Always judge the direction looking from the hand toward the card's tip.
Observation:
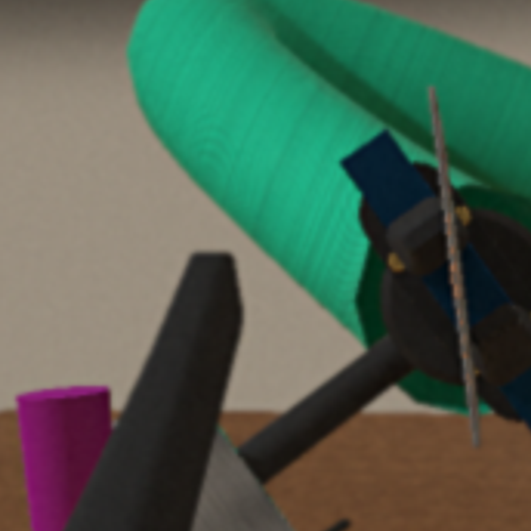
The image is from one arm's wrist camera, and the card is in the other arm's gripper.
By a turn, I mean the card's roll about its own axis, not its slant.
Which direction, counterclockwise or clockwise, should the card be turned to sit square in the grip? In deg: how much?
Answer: 28° clockwise
